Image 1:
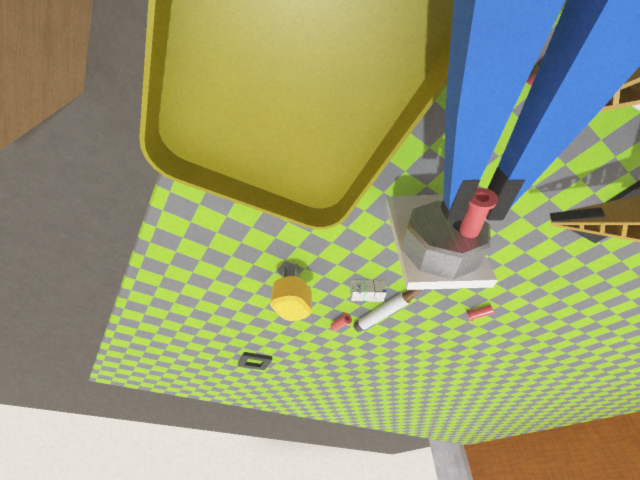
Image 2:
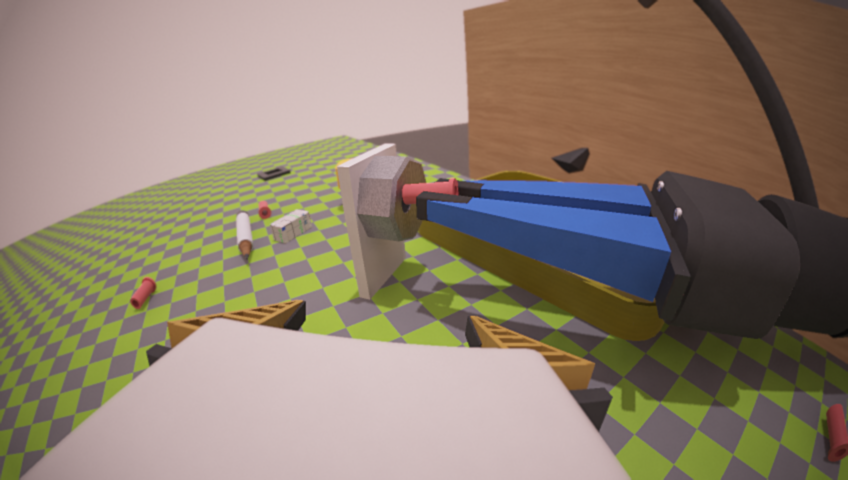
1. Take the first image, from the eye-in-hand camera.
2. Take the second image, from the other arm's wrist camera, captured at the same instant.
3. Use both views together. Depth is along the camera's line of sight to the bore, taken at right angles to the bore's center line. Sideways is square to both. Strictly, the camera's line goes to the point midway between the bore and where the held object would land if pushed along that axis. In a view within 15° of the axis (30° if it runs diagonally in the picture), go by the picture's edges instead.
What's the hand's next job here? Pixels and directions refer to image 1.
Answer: Tilt the grasped spacer's back end 7.9° further from the camera, pivoting on its tip. Move the grasped spacer 4 mm to the left and 3 mm further from the camera. Then push it straight in.
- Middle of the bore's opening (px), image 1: (463, 226)
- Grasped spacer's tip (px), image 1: (469, 230)
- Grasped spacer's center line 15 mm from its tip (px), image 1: (476, 212)
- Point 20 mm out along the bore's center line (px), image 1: (475, 197)
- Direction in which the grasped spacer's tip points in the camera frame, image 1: [0.14, 0.61, 0.78]
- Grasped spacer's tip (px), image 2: (406, 194)
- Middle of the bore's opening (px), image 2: (406, 202)
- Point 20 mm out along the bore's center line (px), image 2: (443, 205)
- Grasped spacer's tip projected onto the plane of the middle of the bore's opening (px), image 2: (404, 194)
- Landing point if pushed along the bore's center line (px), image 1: (468, 231)
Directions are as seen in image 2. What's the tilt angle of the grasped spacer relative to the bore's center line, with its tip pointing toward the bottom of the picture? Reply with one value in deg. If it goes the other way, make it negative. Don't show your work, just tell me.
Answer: 7.5
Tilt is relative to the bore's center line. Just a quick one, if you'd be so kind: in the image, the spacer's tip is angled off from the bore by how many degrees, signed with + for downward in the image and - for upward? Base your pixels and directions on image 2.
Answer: +7.5°
